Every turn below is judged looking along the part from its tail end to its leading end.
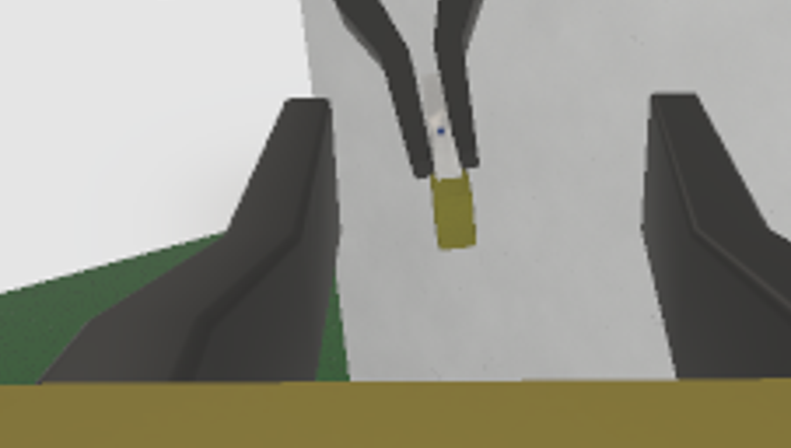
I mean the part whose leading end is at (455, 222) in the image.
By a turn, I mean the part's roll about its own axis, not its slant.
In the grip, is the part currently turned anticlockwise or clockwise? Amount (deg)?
5.9° anticlockwise
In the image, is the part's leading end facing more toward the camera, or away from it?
Toward
